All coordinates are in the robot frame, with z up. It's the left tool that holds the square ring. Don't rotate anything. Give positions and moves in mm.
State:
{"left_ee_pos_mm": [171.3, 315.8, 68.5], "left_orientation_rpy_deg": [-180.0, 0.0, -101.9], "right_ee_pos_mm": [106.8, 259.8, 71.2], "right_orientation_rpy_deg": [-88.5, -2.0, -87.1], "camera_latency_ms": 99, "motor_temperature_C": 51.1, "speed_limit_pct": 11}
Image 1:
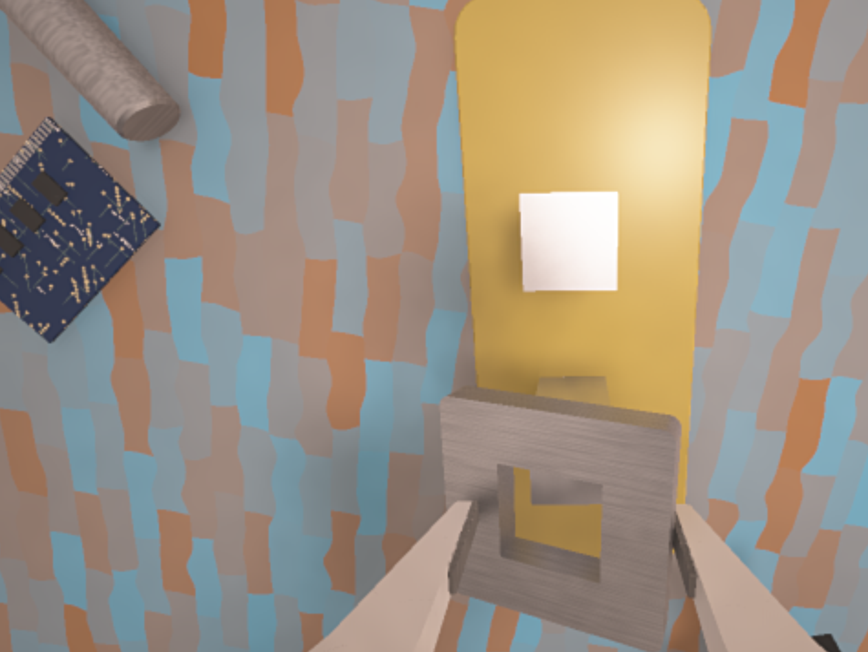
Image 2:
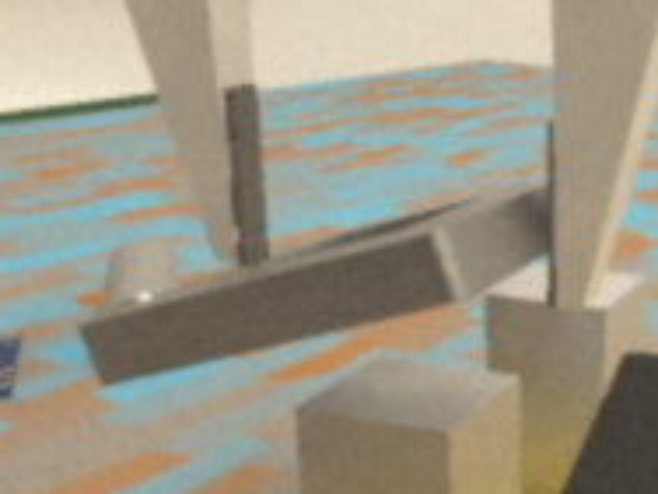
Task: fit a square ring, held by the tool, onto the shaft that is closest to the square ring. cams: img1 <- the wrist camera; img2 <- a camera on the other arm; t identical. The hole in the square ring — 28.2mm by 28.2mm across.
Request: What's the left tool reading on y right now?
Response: 315.8 mm
